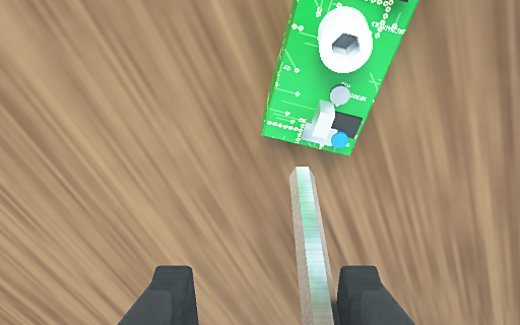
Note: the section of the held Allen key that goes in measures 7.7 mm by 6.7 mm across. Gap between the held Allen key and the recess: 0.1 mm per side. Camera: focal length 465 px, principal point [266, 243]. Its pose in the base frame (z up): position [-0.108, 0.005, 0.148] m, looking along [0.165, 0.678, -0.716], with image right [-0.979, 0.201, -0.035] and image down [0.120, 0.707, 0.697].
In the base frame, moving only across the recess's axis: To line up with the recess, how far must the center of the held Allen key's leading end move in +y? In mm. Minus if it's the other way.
-35.9
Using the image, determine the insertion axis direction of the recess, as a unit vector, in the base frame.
[0.00, 0.00, -1.00]
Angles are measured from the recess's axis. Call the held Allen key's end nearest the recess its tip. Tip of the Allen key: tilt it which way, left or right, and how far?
3° to the right
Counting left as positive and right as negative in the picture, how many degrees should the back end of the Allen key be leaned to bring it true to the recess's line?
3°
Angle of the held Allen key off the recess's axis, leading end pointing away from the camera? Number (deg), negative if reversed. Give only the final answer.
8
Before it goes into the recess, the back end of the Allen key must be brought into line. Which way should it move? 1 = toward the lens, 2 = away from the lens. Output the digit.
2
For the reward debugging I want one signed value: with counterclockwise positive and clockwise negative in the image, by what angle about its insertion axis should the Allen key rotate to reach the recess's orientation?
-14°
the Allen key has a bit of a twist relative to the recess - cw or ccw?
ccw
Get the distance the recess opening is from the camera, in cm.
13.2 cm
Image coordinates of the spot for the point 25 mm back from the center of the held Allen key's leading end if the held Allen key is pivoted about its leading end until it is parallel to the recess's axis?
[303, 229]
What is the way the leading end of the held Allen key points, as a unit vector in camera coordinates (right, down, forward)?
[0.00, -0.58, 0.81]
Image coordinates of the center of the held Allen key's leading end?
[301, 175]
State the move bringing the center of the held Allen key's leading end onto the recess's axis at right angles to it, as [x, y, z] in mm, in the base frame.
[-17.0, -35.9, 0.0]
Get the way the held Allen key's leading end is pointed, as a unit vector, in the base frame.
[0.06, 0.14, -0.99]
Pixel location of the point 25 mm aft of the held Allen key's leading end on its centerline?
[307, 219]
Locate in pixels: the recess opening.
[345, 48]
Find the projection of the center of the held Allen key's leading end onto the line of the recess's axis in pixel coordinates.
[346, 52]
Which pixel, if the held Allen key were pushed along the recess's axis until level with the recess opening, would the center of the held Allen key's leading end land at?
[301, 170]
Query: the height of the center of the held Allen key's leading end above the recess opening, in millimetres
2.9 mm
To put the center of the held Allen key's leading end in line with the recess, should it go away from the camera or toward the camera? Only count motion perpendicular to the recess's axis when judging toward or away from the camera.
toward
